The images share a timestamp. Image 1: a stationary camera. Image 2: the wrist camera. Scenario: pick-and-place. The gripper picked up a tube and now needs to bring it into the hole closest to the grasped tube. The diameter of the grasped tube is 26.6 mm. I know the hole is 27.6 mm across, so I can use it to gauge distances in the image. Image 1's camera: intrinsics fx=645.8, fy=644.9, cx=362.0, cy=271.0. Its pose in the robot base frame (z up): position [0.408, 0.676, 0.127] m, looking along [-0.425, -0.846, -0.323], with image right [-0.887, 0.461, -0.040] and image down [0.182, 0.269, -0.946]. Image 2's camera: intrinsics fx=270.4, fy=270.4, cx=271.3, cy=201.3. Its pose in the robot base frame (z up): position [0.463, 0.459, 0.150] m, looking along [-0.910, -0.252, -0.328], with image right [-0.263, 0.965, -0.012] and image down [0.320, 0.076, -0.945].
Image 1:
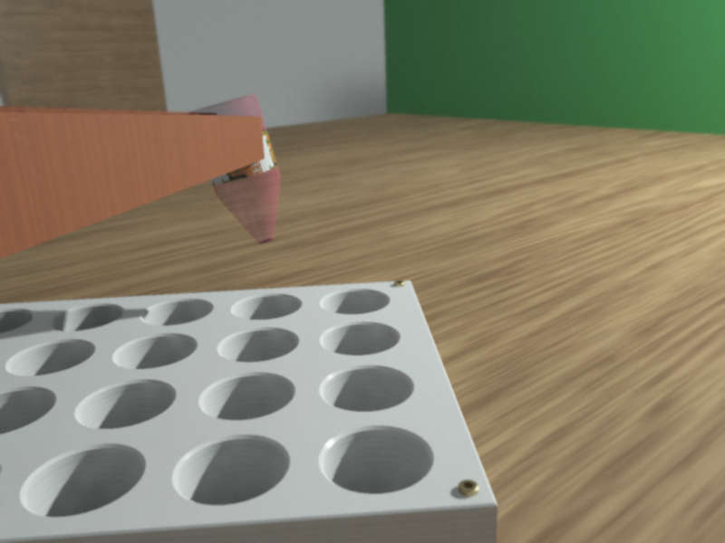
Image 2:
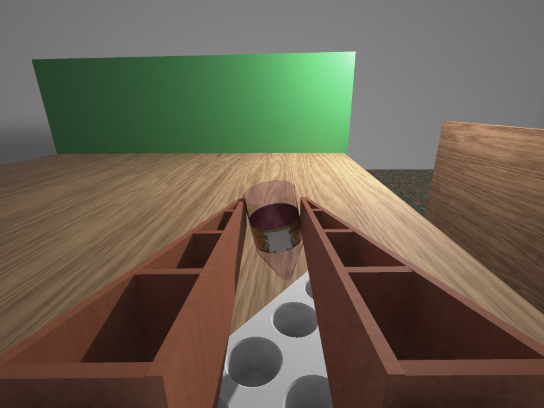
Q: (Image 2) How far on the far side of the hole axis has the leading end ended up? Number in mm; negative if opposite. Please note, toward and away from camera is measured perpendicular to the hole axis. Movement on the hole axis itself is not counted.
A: 5.5
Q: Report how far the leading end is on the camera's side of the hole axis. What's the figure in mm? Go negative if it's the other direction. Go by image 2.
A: -5.5
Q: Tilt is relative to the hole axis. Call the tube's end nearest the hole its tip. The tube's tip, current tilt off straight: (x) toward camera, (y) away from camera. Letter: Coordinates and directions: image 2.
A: y
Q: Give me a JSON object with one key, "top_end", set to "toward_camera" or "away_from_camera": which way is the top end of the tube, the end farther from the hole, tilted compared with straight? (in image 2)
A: {"top_end": "toward_camera"}
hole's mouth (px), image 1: [266, 306]
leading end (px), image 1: [266, 241]
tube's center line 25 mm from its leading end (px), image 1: [247, 182]
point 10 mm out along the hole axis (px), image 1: [264, 283]
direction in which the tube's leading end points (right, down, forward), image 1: [0.26, 0.92, 0.28]
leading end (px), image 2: [286, 276]
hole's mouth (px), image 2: [295, 318]
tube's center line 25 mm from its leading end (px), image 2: [279, 242]
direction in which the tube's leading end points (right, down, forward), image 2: [0.18, 0.87, 0.45]
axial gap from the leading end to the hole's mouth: 25.6 mm
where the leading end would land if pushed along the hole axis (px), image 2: [286, 311]
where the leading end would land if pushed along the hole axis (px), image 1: [271, 299]
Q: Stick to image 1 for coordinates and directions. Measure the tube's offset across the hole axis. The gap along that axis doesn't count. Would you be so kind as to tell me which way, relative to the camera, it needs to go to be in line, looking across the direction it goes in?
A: Toward the camera
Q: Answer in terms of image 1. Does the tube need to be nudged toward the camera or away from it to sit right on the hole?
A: Toward it
